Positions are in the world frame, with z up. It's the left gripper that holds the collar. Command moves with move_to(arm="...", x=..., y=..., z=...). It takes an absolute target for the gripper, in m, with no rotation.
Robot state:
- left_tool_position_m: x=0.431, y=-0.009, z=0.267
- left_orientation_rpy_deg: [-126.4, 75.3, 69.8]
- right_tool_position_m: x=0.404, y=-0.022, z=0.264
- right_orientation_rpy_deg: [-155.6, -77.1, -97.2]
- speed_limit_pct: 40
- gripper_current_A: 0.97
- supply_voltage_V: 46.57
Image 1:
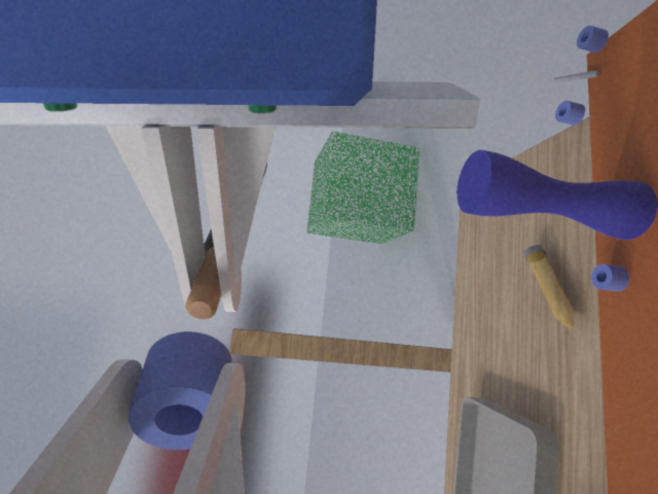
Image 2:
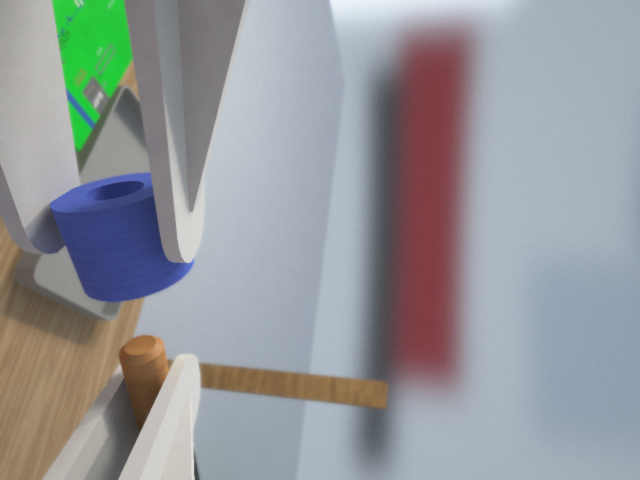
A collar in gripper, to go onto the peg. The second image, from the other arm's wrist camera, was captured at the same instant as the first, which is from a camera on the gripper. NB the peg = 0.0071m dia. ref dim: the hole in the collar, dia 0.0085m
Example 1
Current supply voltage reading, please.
46.57 V

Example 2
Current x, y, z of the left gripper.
x=0.431, y=-0.009, z=0.267
